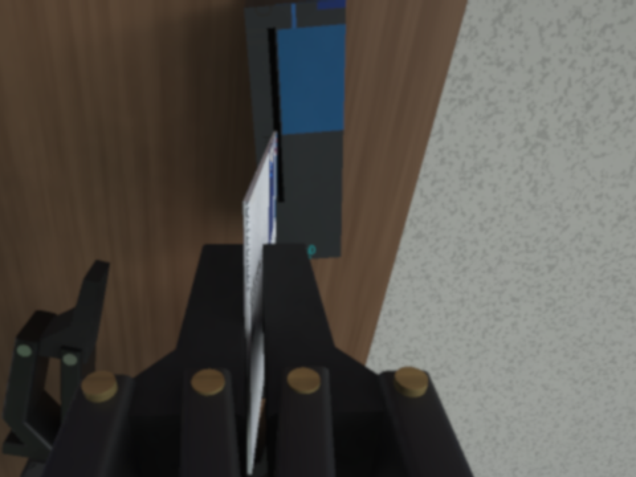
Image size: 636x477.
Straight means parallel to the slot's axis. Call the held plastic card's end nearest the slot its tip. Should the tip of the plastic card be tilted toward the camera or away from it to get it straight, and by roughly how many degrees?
Toward the camera, 10°

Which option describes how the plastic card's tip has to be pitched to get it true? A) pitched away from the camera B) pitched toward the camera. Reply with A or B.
B

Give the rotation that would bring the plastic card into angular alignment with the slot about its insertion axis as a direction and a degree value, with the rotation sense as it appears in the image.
anticlockwise 4 deg

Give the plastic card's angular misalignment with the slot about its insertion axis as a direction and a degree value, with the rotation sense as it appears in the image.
clockwise 4 deg

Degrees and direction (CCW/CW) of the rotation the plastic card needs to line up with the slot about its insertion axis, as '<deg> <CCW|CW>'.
4 CCW

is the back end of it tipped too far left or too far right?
left

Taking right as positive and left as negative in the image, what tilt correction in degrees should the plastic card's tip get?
-4°

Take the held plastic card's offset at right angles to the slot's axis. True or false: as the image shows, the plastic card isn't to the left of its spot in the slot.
False

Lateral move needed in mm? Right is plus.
3 mm

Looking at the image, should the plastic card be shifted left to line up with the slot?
No

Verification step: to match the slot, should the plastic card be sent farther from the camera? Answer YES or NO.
NO

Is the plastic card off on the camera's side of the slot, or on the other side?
the other side

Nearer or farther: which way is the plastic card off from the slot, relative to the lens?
Farther
